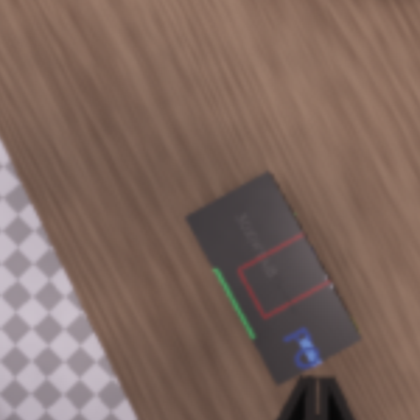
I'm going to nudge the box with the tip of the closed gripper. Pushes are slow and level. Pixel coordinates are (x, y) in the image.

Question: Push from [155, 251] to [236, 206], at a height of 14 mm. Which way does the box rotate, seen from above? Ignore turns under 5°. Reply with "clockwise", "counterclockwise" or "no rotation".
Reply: clockwise
